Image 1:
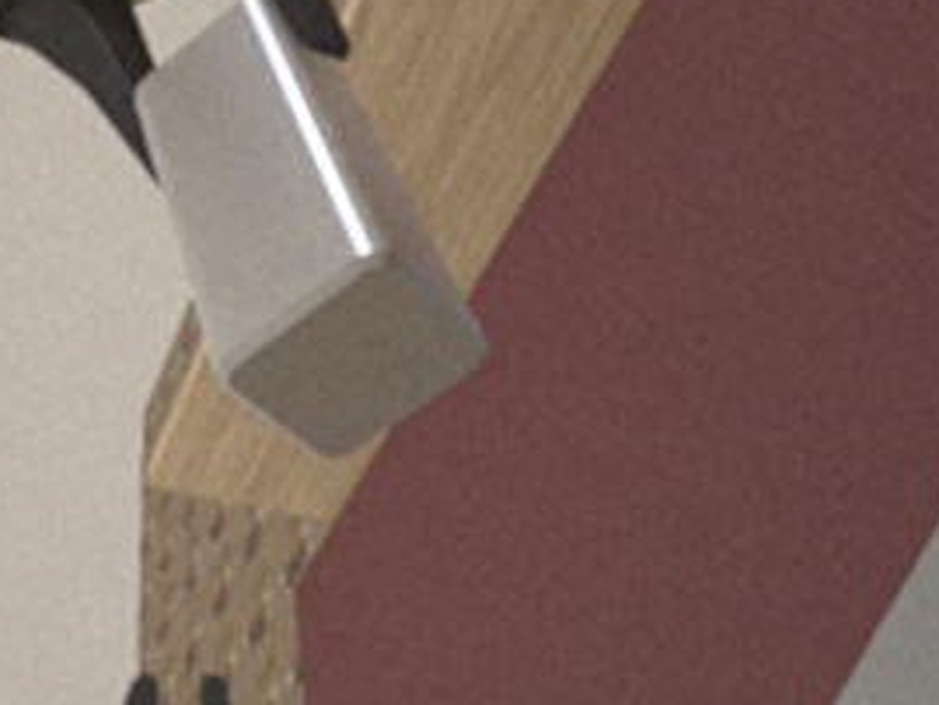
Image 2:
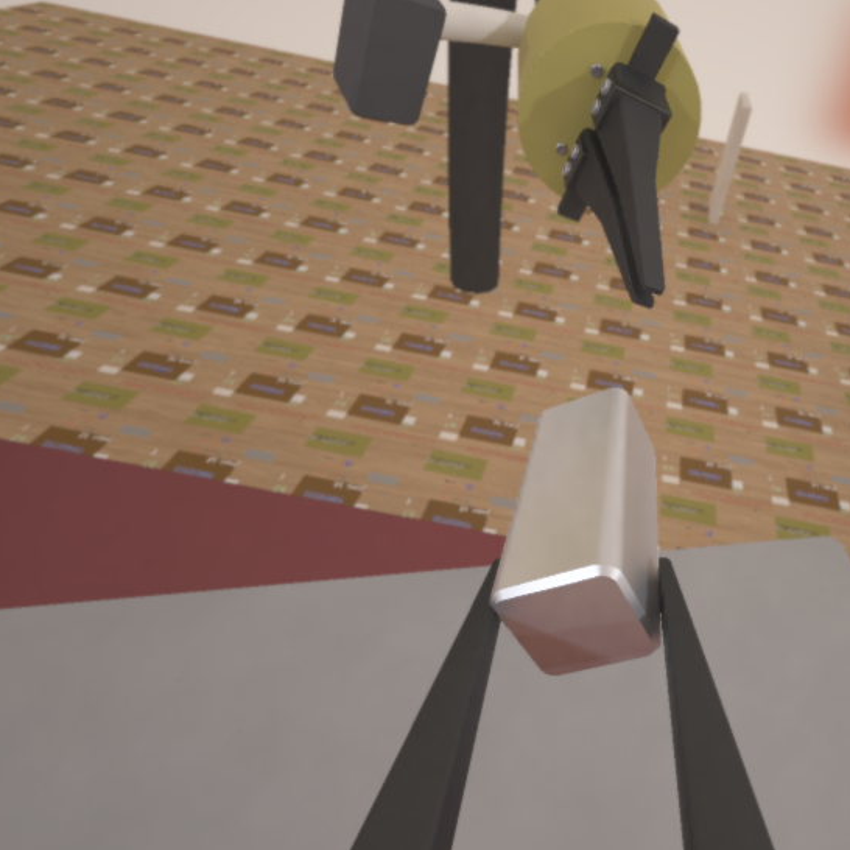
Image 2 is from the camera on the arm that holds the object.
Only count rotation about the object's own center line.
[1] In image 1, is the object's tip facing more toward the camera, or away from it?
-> Toward

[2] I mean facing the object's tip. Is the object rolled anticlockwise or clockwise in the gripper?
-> Clockwise

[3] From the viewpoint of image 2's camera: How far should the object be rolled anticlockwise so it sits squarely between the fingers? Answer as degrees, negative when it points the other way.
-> -23

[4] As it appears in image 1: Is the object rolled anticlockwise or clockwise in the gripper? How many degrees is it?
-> 23° clockwise

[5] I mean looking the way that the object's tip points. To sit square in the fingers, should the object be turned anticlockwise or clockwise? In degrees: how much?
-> 23° clockwise
